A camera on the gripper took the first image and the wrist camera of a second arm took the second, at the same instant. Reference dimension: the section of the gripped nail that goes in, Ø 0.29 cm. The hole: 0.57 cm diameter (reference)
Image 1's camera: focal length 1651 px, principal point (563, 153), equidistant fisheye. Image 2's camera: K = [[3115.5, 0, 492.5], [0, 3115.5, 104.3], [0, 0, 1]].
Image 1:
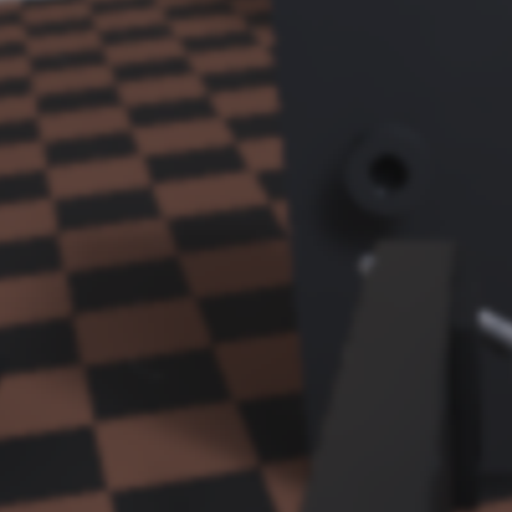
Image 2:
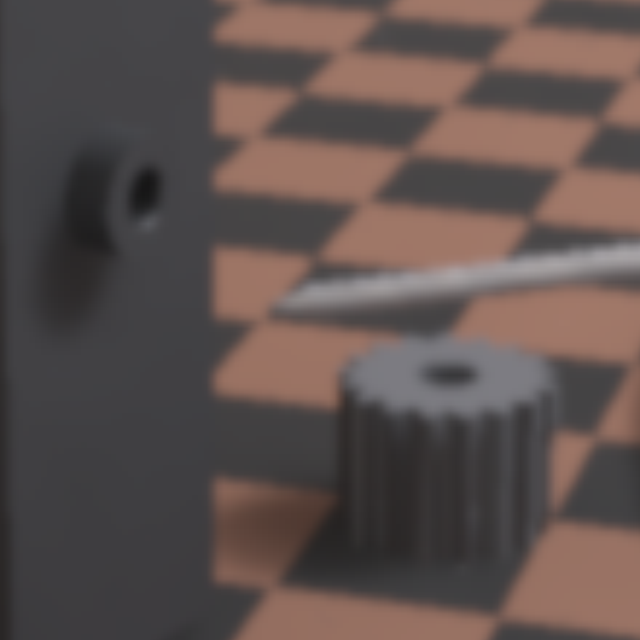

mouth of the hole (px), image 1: (387, 174)
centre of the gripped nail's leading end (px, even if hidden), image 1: (364, 262)
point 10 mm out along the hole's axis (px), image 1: (386, 198)
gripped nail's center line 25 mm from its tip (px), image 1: (410, 287)
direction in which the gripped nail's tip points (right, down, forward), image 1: [-0.33, -0.06, 0.94]
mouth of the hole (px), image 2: (145, 196)
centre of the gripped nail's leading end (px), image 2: (267, 307)
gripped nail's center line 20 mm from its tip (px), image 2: (476, 282)
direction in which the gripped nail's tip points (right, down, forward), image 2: [-0.95, 0.13, 0.27]
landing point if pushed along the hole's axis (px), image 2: (125, 275)
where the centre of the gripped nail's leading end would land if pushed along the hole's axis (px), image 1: (367, 221)
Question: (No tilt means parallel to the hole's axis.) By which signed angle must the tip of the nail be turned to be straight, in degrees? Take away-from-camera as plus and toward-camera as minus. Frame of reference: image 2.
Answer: +9°
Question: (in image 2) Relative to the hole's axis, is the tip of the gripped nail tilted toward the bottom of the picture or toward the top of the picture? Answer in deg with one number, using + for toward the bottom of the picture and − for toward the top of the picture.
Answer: 18
